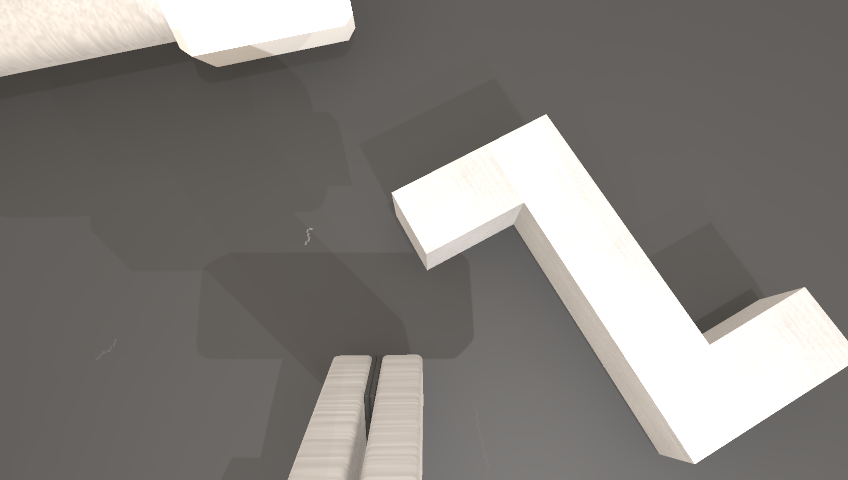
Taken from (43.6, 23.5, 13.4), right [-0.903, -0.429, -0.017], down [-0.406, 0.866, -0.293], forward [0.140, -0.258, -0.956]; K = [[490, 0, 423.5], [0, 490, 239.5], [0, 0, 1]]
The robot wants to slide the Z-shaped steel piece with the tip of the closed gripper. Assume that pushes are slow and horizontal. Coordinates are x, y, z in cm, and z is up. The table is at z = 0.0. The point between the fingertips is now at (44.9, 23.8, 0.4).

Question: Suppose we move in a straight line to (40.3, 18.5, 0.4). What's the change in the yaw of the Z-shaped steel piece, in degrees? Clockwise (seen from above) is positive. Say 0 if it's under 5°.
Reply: 0
